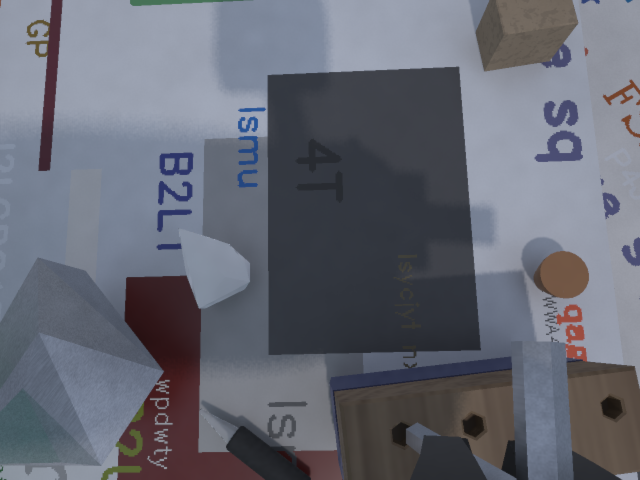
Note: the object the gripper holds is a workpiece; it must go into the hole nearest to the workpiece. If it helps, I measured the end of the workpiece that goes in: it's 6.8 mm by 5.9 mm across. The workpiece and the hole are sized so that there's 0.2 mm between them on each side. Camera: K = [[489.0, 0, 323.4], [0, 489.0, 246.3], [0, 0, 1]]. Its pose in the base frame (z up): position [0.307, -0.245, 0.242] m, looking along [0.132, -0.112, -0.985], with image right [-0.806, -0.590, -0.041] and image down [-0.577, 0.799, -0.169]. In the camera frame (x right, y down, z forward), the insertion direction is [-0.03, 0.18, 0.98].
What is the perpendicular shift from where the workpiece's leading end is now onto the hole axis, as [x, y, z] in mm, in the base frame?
[-3.8, 3.0, -0.1]
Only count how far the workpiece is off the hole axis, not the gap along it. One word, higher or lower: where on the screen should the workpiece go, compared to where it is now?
lower
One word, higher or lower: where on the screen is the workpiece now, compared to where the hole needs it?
higher
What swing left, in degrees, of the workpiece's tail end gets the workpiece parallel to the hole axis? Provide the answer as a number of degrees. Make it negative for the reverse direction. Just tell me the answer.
+2
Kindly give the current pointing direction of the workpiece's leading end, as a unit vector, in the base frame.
[0.07, 0.10, -0.99]
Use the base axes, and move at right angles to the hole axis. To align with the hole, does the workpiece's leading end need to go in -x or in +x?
-x
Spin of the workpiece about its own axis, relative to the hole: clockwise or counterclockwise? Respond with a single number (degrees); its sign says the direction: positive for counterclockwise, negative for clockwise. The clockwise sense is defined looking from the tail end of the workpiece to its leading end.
-9
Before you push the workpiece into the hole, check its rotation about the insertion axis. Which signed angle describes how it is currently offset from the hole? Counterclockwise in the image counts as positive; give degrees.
-9°
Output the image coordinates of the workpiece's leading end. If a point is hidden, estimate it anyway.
(416, 436)
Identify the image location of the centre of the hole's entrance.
(403, 434)
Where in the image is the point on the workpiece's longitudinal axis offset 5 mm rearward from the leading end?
(422, 439)
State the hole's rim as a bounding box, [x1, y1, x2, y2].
[392, 423, 413, 446]
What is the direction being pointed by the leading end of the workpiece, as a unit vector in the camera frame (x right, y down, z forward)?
[-0.07, 0.21, 0.98]
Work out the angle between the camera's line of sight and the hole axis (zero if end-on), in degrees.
15
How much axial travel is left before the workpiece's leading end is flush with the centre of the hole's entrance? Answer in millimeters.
Can't tell exactly when looking along the axis: roughly 13 to 30 mm. A side view would settle it.
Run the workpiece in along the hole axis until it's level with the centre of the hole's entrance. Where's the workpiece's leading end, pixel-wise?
(398, 418)
